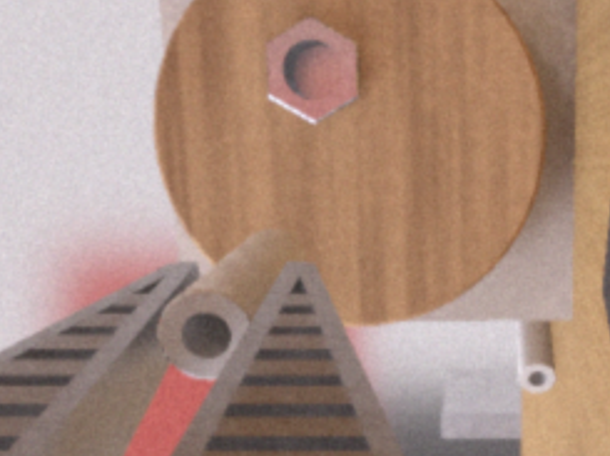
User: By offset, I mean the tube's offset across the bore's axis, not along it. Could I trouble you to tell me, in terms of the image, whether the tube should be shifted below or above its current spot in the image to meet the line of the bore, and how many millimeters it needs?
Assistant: Above, 42 mm
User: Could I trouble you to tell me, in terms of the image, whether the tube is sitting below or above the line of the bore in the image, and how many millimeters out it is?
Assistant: Below, 42 mm
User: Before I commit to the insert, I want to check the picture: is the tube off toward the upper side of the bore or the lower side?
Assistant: It's off toward the lower side in the picture.
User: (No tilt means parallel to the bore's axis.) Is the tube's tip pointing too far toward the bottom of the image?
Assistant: No
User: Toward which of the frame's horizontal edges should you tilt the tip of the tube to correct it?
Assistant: Toward the bottom edge
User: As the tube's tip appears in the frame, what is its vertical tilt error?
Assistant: Tip tilted up
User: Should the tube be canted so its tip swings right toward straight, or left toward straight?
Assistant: Right
